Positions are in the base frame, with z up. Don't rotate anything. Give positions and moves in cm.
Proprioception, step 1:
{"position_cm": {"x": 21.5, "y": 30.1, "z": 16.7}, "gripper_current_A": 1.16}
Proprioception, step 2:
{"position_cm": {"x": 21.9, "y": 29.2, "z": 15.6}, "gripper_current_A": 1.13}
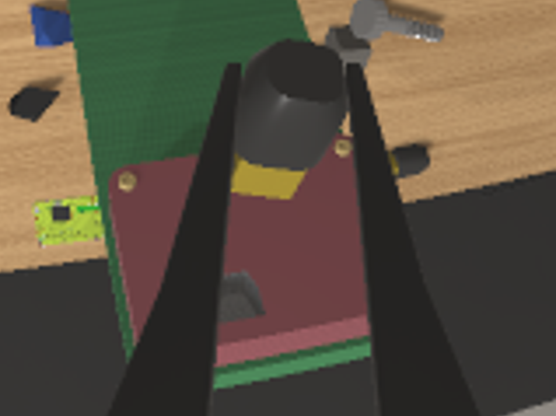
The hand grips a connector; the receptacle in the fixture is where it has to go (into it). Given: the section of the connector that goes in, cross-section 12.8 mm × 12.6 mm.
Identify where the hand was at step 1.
{"x": 21.5, "y": 30.1, "z": 16.7}
